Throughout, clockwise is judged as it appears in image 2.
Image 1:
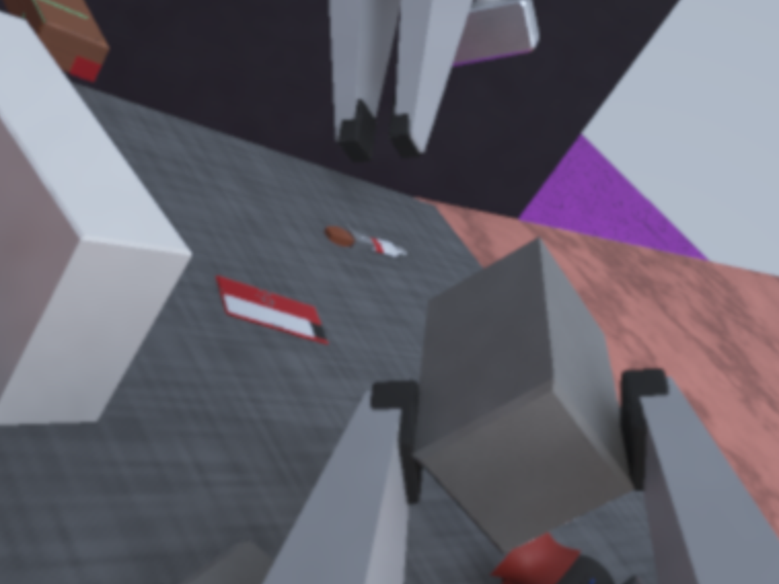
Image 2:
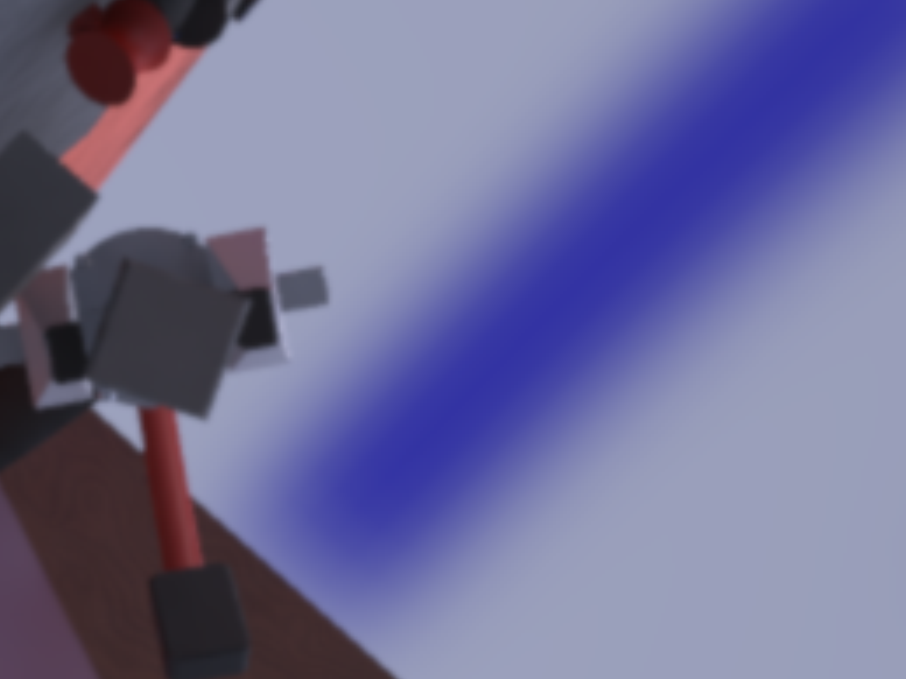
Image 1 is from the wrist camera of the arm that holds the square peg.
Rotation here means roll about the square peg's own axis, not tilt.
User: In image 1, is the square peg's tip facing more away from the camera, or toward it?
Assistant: Away
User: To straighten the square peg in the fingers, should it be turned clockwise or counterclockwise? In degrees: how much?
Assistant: Counterclockwise, 30°
